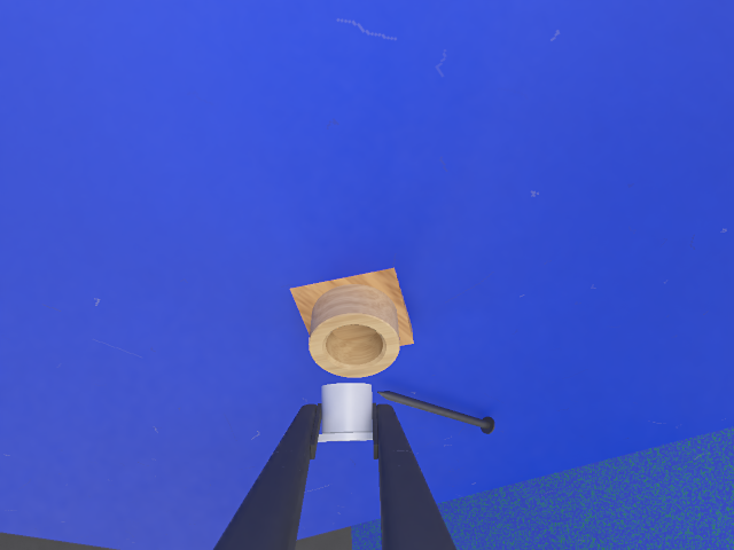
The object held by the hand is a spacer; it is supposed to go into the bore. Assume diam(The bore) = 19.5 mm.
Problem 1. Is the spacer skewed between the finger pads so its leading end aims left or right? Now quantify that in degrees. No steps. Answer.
1° left
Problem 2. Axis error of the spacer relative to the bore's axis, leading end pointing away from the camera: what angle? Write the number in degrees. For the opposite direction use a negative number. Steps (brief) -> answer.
If it were straight, the spacer would be seen about 50° from end-on
It's seen about 84° from end-on
Its rear end leans 84 - 50 = 34° farther from the camera, so its leading end points closer to the camera
=> -34
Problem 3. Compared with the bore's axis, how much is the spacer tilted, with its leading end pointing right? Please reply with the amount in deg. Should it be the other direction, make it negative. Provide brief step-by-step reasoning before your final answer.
Leading end at (346, 385)
10 mm back along its center line: (347, 417)
If it were straight, that would be at (346, 410)
The difference has a component of 0.9 px right
At about 3.14 px/mm, that's 0.9 / 3.14 = 0.3 mm
Its rear end leans asin(0.3 / 10) = 2° that way, so its leading end points left
=> -2
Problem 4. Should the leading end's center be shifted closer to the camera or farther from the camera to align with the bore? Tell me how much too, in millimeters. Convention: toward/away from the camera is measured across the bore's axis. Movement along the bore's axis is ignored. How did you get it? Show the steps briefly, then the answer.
Leading end at (346, 385), bore at (354, 347)
Gap along the axis ≈ 11.0 mm
Pushed straight in, it lands at (347, 361)
Its miss has a component of 13.4 px farther from the camera
Scale that way ≈ 2.04 px/mm
Offset = 13.4 / 2.04 = 6.6 mm
=> 6.6 mm closer
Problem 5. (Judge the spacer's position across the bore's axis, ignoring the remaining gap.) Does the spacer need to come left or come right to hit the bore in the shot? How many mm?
Right, 2.4 mm
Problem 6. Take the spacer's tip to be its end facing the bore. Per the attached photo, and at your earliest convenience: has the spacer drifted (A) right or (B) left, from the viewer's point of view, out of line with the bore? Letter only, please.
B
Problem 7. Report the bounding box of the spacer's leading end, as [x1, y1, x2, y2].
[322, 383, 371, 388]
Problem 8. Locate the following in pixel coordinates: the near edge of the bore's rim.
(354, 326)
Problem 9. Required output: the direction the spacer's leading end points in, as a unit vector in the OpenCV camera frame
[-0.03, -0.95, 0.31]
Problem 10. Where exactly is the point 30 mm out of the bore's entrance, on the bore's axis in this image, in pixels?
(354, 421)
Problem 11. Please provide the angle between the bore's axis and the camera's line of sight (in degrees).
46
